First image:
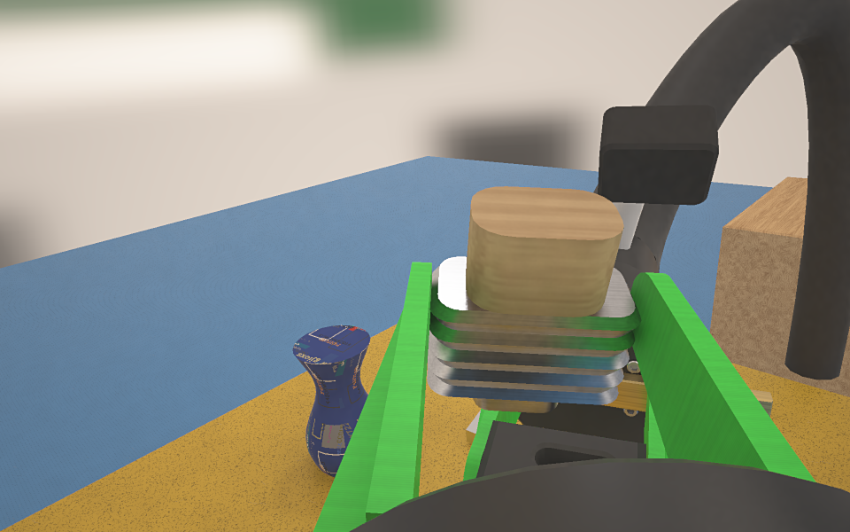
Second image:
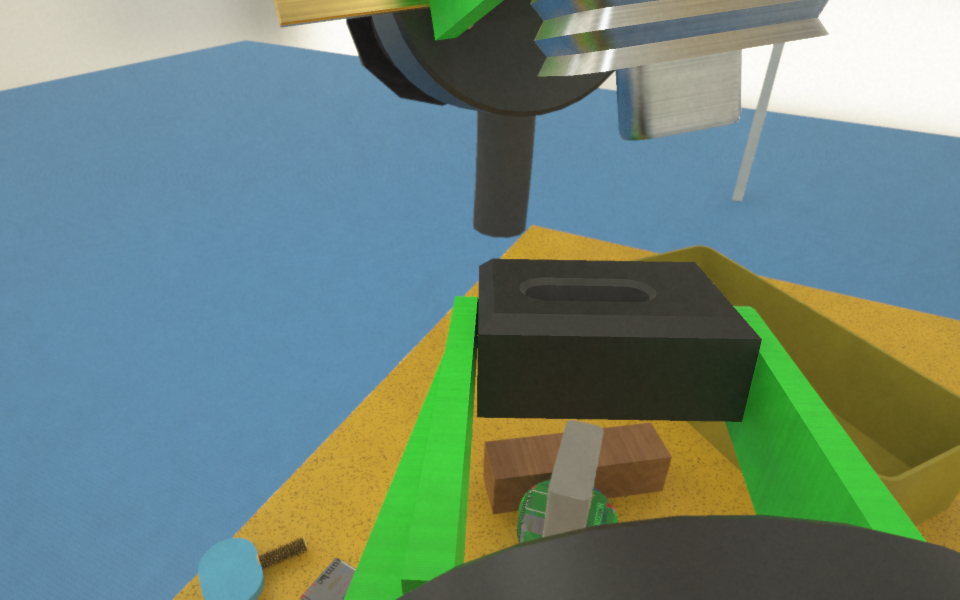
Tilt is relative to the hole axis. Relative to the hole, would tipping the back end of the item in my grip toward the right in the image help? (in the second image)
Yes
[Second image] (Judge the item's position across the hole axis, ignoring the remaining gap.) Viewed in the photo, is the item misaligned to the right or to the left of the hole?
Right
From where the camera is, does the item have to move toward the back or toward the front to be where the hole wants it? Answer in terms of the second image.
front
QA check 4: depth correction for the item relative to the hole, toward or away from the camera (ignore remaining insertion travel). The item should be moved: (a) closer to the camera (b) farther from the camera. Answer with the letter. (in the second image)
a
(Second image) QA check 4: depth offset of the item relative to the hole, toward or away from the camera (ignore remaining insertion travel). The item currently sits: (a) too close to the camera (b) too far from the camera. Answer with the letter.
b
